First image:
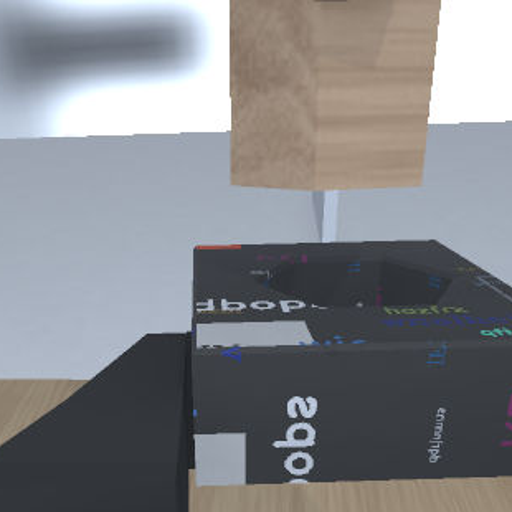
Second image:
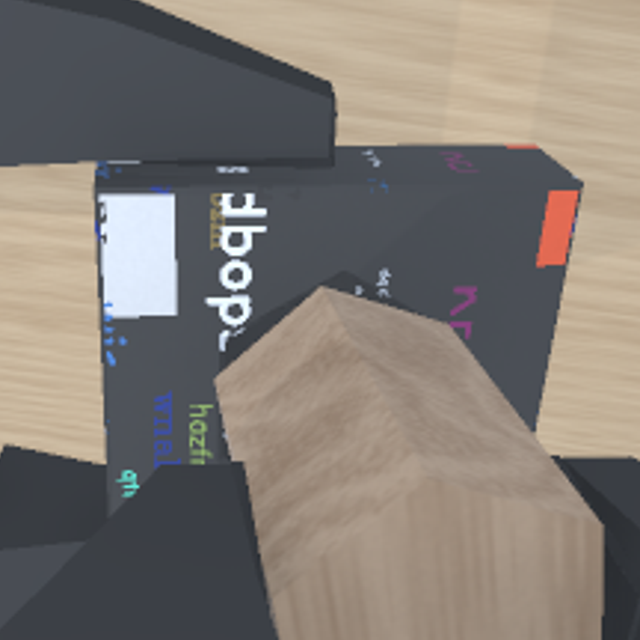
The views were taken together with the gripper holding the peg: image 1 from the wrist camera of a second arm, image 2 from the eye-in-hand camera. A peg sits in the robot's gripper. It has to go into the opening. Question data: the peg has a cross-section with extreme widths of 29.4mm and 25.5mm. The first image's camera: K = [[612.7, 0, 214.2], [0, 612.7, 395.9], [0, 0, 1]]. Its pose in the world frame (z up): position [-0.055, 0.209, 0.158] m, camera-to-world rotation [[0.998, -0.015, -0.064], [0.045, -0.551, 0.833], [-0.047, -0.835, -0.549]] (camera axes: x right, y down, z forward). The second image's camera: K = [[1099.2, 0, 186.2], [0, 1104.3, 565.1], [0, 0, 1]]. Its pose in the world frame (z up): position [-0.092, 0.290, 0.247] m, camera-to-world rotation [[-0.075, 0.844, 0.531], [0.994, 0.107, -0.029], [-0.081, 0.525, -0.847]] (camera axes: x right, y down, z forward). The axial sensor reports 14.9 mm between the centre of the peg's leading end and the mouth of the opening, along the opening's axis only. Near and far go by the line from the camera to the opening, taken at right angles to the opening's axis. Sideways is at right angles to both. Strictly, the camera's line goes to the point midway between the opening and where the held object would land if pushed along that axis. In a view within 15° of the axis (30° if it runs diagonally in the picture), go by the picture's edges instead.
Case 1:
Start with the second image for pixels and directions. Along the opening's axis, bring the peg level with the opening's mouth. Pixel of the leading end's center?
[320, 358]

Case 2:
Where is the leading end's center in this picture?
[339, 412]

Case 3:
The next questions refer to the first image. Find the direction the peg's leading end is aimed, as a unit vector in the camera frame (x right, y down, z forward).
[0.02, 0.92, 0.40]

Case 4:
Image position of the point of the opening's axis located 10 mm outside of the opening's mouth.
[361, 213]

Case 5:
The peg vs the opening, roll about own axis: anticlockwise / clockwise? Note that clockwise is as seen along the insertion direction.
Anticlockwise

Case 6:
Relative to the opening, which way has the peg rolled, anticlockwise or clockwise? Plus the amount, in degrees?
Anticlockwise, 12°

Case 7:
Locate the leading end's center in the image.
[328, 181]

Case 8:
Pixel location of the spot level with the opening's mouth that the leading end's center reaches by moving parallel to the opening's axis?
[322, 282]

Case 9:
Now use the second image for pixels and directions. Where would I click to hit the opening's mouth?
[334, 401]

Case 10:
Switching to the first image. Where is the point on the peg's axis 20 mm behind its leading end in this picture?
[337, 21]

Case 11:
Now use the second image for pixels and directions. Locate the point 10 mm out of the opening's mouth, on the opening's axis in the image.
[347, 438]

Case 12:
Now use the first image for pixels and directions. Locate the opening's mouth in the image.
[355, 277]

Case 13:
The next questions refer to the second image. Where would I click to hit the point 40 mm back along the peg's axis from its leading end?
[441, 632]

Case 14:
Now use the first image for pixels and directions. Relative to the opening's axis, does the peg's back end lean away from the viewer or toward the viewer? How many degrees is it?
Away, 3°

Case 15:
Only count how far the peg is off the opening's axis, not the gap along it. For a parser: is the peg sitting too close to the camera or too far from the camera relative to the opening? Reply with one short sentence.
It is too close to the camera.

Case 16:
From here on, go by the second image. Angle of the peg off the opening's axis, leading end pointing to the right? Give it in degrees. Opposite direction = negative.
-3
